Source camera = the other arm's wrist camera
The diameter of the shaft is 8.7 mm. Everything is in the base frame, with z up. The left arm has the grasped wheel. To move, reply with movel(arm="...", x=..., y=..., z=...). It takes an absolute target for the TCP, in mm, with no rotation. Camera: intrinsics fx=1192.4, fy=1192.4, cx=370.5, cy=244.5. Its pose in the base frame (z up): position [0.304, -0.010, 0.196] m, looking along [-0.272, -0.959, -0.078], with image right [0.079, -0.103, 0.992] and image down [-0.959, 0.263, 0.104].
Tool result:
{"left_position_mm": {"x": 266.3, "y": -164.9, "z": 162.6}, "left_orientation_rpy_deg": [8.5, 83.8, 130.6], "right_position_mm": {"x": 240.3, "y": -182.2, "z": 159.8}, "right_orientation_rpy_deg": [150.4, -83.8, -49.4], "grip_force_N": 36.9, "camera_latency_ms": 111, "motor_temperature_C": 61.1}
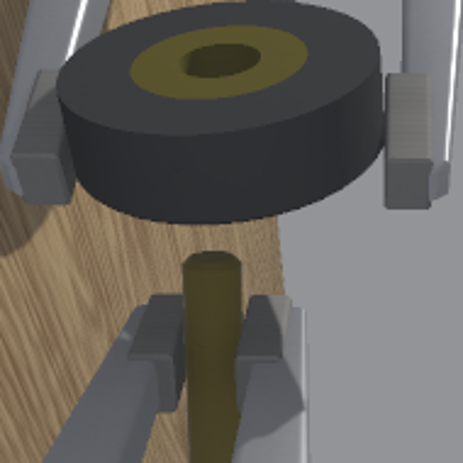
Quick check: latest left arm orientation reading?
[8.5, 83.8, 130.6]

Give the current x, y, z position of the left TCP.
{"x": 266.3, "y": -164.9, "z": 162.6}
